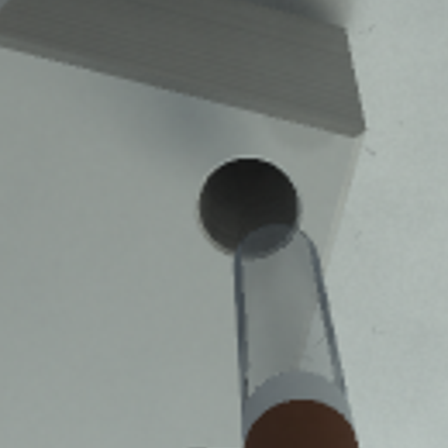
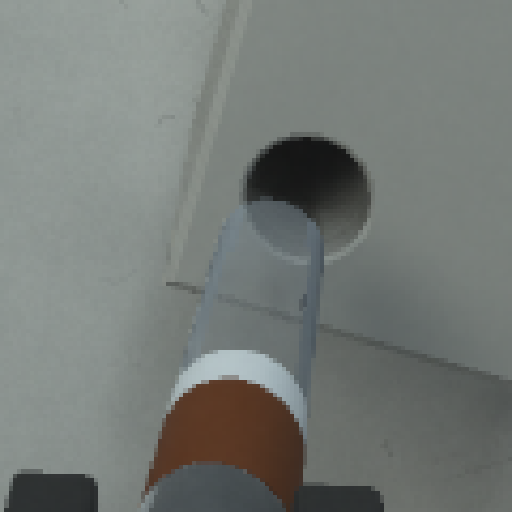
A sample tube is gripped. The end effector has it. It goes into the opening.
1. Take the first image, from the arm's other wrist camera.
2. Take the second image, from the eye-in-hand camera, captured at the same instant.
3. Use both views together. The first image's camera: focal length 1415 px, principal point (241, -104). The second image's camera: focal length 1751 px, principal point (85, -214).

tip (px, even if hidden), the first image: (276, 261)
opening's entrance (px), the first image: (248, 207)
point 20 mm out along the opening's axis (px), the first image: (244, 269)
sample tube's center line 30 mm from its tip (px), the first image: (292, 388)
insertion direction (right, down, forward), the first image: [0.03, -0.14, 0.99]
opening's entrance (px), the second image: (307, 199)
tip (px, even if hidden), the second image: (271, 248)
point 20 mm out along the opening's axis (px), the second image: (309, 273)
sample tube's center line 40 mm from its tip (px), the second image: (234, 438)
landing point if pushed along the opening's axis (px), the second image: (272, 191)
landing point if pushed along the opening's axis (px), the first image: (276, 213)
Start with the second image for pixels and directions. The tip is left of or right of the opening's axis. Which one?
left
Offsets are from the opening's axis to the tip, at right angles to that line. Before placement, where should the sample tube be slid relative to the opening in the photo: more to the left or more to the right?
It should be slid more to the right.
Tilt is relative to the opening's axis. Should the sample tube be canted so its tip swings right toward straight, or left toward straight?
Left
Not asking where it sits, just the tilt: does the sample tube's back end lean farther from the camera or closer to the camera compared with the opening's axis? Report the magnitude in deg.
closer, 1°
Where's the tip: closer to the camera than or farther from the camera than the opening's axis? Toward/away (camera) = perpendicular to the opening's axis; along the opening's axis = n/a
closer
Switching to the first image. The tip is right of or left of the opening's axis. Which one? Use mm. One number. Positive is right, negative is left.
3.6
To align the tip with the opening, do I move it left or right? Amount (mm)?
left, 3.6 mm
